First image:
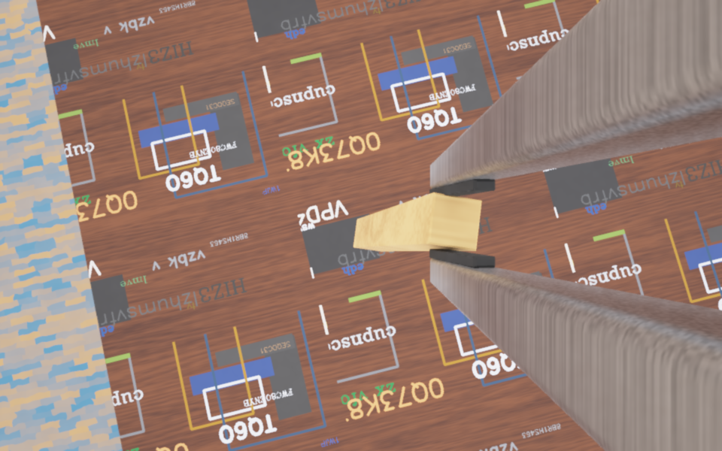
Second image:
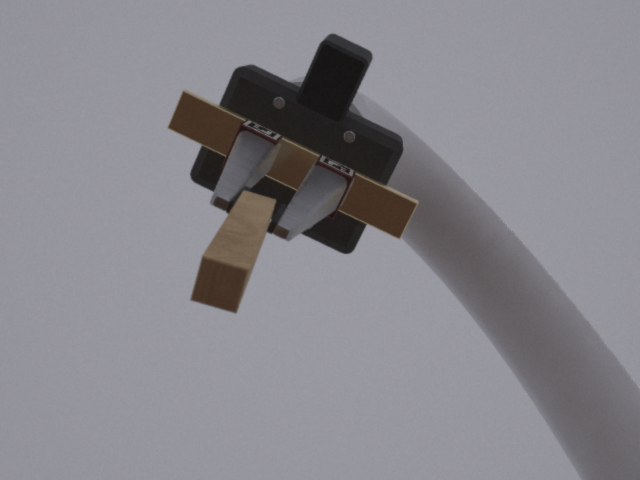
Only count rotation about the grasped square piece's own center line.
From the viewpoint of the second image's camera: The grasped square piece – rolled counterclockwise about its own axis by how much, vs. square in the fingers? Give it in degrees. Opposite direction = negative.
9
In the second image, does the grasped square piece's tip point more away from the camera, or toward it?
toward
